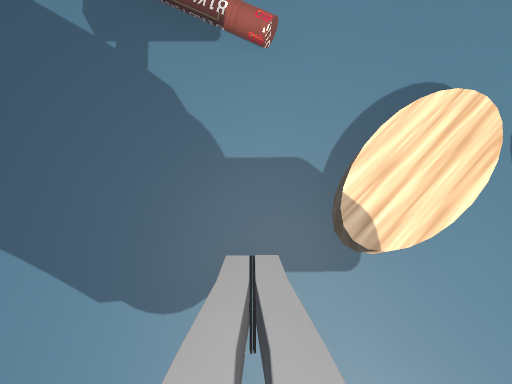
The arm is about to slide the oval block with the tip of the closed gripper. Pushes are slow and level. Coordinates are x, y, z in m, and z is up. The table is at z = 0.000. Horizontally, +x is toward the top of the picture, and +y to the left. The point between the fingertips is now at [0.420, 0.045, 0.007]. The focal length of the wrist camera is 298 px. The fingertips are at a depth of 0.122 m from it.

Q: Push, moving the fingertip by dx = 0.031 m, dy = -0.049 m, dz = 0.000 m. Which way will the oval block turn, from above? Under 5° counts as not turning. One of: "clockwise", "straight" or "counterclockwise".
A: straight
